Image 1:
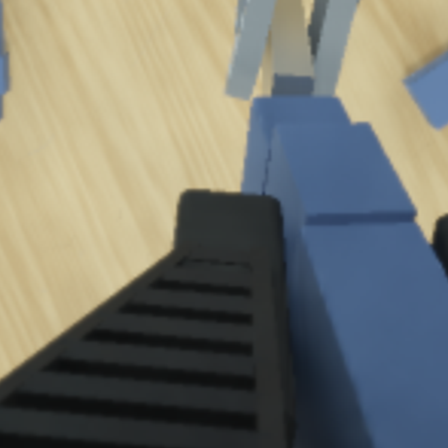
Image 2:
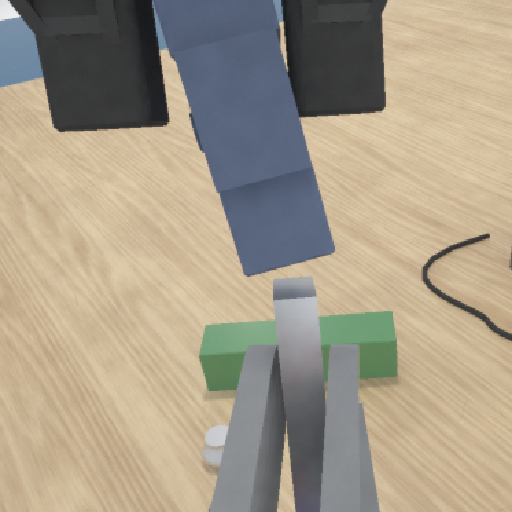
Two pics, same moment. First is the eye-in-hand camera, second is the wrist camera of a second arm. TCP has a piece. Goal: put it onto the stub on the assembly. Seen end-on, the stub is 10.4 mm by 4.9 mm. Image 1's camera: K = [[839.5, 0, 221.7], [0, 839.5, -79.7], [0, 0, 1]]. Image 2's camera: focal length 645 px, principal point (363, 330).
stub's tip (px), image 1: (289, 114)
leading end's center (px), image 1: (288, 153)
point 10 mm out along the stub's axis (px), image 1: (293, 163)
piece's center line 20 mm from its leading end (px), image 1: (335, 283)
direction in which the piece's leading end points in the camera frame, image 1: [-0.15, -0.36, 0.92]
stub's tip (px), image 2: (293, 287)
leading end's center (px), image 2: (289, 254)
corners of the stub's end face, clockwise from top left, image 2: (273, 279), (311, 275), (316, 296), (272, 300)
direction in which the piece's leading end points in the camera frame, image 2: [0.25, 0.93, 0.28]
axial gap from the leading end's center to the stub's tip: 3 mm
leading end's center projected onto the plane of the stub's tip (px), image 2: (292, 281)
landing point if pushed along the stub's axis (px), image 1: (286, 138)
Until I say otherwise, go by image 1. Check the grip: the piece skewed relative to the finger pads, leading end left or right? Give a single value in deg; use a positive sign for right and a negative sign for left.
-10.6
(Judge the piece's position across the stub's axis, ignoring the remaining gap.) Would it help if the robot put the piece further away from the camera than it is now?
No
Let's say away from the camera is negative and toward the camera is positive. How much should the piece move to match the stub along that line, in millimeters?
+3 mm
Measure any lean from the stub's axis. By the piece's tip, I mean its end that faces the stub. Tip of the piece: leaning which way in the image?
Left
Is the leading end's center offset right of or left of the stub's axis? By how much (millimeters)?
1 mm left
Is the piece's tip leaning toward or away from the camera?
It's leaning toward the camera.
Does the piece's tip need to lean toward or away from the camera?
It needs to lean away from the camera.
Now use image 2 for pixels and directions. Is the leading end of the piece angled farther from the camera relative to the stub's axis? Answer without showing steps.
no
